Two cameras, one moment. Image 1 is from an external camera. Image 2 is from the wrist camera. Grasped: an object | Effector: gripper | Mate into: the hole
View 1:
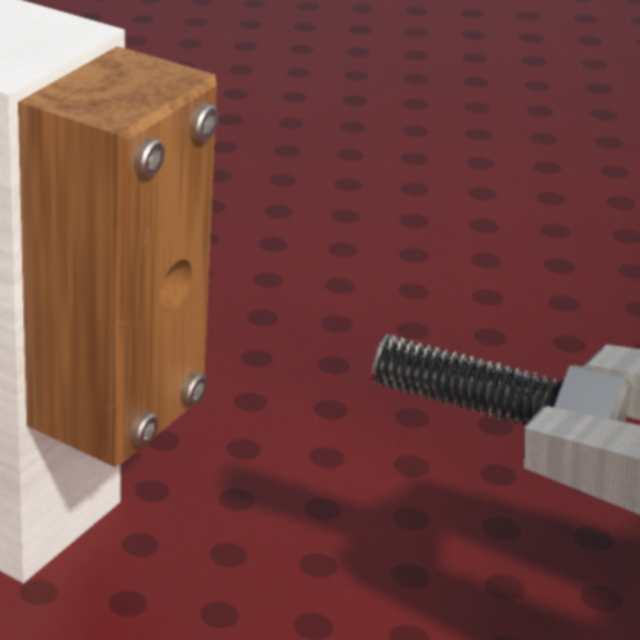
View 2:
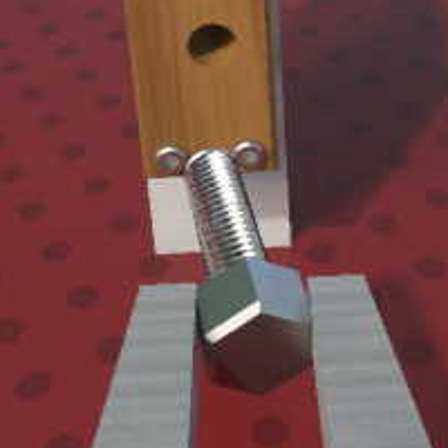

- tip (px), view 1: (380, 358)
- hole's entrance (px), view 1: (176, 285)
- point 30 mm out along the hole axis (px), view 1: (340, 349)
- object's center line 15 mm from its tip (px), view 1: (481, 386)
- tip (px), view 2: (210, 170)
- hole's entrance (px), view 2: (212, 45)
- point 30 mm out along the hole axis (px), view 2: (211, 148)
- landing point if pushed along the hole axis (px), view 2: (211, 41)
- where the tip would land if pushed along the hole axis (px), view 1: (176, 280)
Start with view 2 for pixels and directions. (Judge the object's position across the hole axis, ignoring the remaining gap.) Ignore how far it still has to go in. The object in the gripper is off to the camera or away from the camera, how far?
To the camera, 1.0 mm.
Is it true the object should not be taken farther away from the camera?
No
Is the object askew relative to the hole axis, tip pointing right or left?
left
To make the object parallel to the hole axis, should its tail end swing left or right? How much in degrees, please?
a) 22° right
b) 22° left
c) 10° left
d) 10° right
c
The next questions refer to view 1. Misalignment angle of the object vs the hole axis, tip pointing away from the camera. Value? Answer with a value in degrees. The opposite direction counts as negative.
-8
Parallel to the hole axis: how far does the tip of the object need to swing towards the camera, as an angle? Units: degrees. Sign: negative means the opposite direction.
-8
